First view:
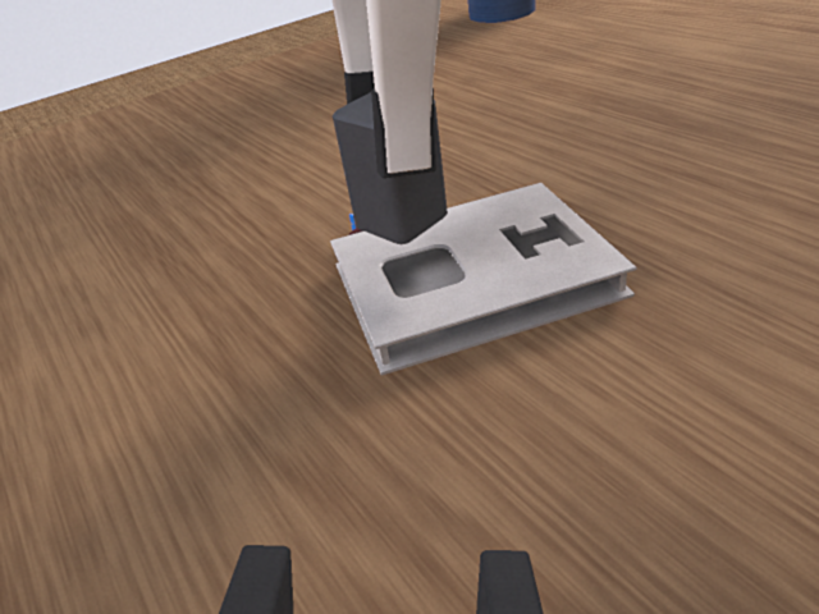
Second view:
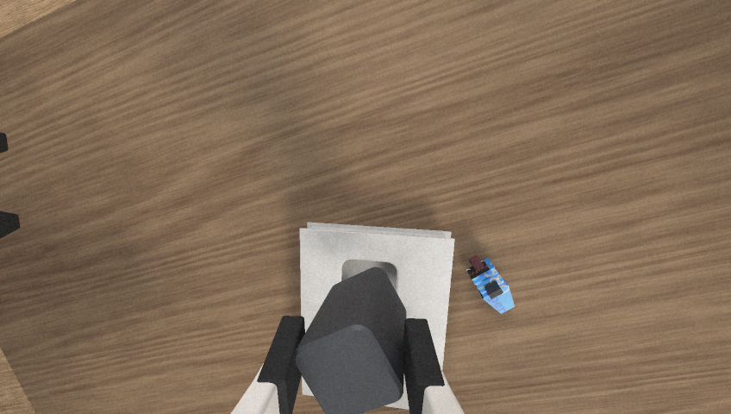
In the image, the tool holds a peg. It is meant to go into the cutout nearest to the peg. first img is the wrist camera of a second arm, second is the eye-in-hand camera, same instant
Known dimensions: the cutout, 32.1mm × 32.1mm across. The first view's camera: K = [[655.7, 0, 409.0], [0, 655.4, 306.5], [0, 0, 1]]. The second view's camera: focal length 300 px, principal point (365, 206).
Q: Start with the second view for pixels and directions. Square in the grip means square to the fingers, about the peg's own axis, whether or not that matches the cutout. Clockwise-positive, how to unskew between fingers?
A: +30.0°
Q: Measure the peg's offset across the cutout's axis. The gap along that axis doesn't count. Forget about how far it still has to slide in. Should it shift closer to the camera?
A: No
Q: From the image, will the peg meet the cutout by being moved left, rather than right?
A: Yes
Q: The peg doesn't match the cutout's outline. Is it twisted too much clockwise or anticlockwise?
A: anticlockwise
